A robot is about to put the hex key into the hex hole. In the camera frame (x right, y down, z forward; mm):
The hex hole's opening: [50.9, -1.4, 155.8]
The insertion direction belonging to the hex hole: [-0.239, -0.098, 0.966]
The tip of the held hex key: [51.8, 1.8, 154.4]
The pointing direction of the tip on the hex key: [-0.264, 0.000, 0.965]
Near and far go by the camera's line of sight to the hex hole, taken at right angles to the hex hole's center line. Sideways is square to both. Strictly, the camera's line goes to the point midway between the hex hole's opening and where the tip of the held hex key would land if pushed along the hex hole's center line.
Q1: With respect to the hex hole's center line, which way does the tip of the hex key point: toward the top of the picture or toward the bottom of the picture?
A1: Down

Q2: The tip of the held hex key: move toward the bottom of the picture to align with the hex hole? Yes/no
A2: No

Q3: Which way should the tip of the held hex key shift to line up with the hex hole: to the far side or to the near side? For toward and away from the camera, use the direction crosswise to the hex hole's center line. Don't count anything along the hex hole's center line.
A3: Near side
